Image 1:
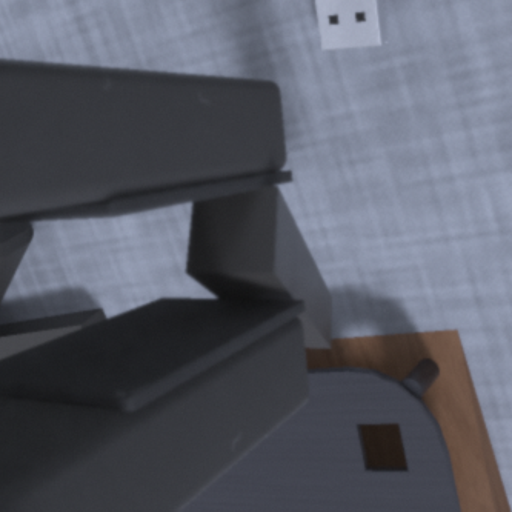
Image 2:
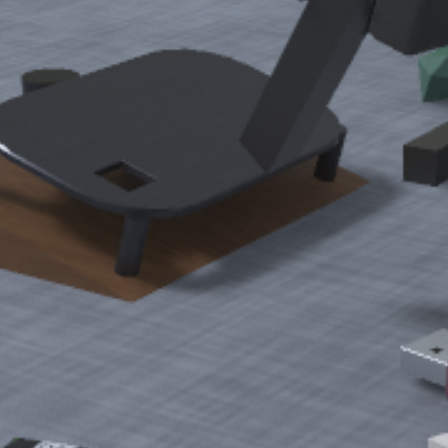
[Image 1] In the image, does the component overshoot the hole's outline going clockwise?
Yes.
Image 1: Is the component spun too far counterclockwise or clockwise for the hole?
Clockwise
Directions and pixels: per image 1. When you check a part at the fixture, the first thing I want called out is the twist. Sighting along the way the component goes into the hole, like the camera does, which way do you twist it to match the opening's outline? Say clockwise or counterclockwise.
counterclockwise
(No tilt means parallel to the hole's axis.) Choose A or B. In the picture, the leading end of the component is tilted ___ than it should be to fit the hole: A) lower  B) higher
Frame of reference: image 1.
A
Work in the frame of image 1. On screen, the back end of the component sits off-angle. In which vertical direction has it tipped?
Up
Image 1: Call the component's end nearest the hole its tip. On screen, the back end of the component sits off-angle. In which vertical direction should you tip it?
Down
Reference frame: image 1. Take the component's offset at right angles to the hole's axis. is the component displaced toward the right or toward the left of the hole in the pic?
toward the left
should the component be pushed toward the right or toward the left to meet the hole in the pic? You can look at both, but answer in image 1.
toward the right
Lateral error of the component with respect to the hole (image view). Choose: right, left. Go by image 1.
Left
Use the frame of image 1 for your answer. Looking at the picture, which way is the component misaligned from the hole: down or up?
Up
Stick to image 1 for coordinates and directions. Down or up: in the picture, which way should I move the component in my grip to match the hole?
down
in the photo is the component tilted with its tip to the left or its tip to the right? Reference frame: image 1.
left
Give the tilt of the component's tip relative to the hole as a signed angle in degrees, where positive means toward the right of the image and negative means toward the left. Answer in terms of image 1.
-16.5°
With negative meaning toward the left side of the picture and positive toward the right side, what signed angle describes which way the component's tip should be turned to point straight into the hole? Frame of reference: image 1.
+16.5°
